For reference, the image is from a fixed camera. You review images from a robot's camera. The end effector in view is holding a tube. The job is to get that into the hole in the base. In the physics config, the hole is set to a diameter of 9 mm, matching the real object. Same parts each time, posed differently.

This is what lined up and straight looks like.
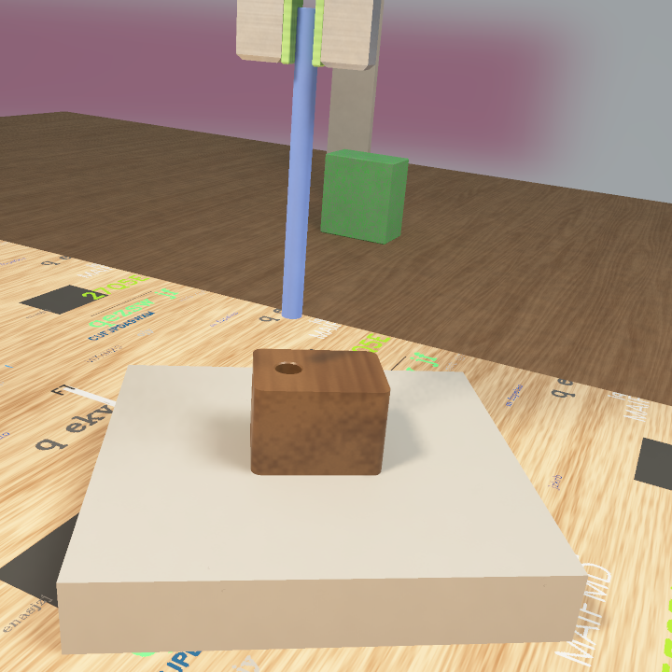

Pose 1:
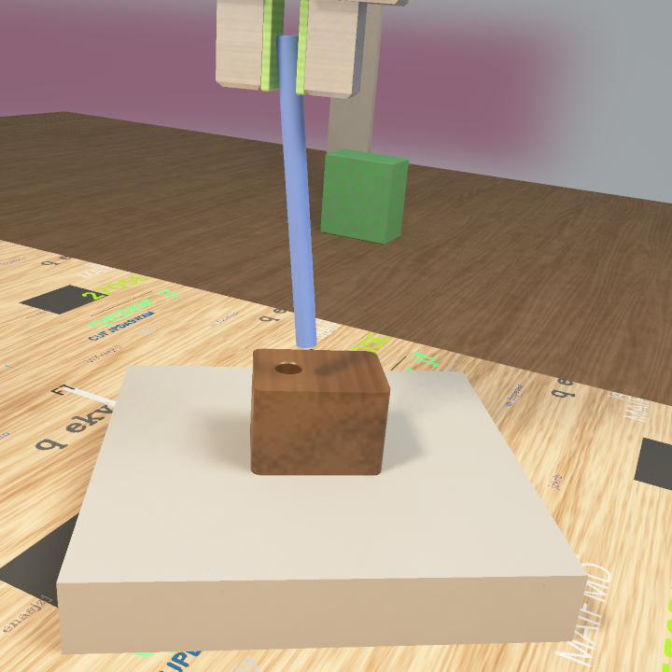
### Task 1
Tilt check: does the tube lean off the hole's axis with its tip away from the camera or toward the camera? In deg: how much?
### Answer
2 degrees toward

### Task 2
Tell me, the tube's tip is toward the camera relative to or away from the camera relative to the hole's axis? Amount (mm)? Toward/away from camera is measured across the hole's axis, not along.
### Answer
7 mm toward

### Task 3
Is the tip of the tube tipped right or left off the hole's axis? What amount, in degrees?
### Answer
7 degrees right

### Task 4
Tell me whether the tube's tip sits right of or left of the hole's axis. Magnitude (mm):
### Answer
5 mm right

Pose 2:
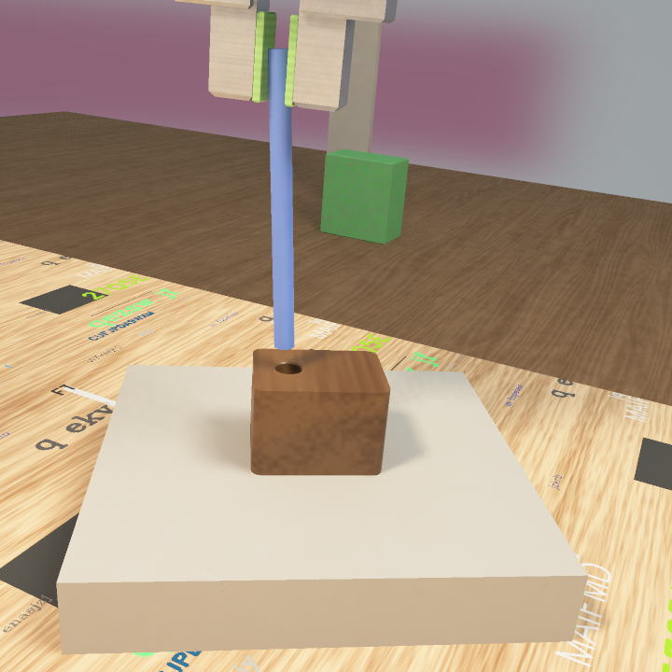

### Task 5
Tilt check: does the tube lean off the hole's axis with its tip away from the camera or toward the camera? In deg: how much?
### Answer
1 degree toward

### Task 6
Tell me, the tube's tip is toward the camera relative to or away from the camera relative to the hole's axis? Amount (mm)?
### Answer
0 mm

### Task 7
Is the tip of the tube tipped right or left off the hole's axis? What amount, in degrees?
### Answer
4 degrees right

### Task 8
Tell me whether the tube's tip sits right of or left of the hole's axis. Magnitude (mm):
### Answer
2 mm left

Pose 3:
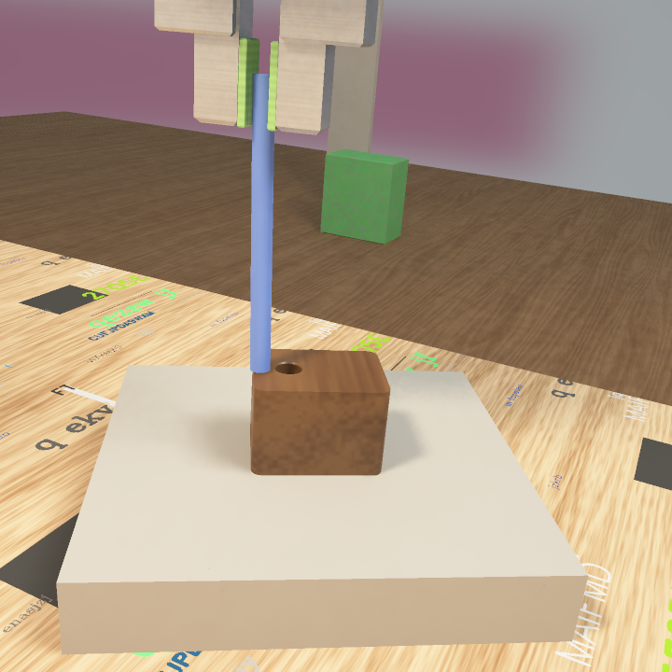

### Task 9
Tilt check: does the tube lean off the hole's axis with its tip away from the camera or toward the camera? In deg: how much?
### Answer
4 degrees toward

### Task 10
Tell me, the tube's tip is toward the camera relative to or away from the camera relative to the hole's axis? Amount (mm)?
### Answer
3 mm toward

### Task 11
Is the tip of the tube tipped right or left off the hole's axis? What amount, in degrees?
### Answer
2 degrees right

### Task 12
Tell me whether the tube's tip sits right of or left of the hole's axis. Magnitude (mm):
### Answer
10 mm left

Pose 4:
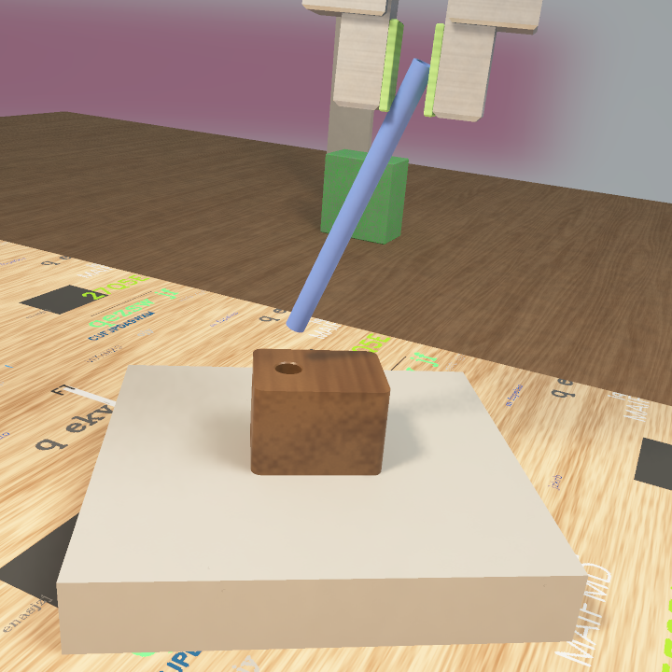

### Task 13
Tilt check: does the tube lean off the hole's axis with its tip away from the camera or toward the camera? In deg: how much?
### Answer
7 degrees away

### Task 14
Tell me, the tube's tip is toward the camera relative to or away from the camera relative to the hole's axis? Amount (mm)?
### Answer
4 mm away

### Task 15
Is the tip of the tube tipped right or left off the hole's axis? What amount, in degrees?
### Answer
20 degrees left

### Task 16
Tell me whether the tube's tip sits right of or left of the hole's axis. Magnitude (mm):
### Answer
1 mm right

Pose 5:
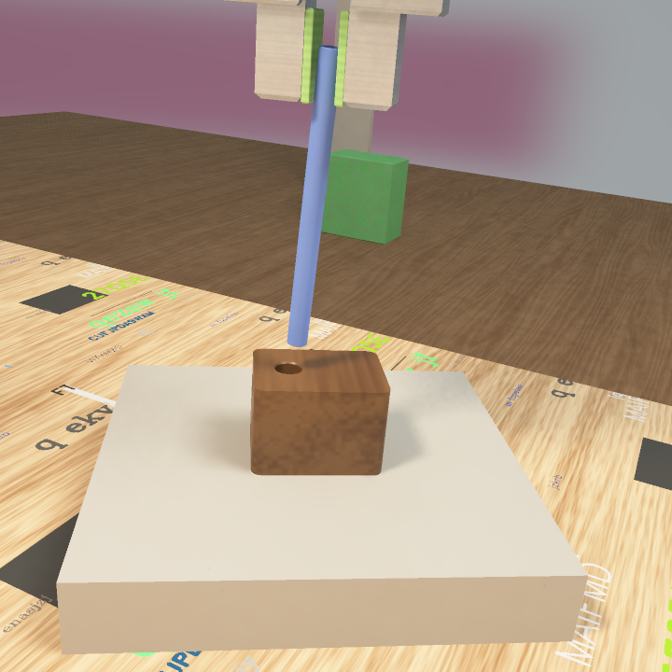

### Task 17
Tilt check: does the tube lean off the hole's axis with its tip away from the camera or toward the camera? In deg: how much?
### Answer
5 degrees away

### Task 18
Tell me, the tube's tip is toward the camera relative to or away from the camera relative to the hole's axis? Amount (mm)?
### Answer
1 mm toward

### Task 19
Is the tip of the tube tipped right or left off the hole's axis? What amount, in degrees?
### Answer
3 degrees left

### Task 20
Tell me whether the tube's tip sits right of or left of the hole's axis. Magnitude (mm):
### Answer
2 mm right

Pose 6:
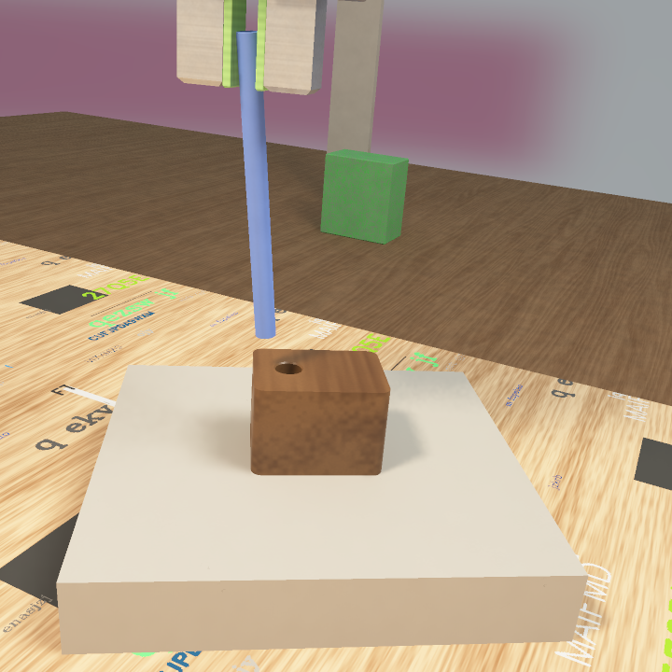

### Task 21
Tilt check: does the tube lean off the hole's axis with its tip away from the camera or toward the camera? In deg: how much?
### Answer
3 degrees away

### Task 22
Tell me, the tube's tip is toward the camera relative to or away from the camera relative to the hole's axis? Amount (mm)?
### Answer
1 mm toward

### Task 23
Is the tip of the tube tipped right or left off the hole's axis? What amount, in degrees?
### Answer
5 degrees right

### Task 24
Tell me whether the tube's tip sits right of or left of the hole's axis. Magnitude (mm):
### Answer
8 mm left
